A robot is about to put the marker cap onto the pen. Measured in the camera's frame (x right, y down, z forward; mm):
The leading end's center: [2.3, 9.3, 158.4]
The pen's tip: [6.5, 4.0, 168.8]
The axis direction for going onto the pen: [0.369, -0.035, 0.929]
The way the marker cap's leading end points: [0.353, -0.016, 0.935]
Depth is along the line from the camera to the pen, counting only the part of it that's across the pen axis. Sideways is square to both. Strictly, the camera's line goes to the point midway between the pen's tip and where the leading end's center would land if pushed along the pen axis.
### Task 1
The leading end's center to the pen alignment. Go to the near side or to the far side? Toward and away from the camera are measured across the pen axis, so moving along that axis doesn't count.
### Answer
Near side
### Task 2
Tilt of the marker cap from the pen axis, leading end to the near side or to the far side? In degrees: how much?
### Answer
Far side, 1.2°
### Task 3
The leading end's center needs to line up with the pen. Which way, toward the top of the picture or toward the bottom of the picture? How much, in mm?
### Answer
Up, 5 mm
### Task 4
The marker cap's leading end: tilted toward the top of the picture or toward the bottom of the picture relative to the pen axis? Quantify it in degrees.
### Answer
Down, 0.9°
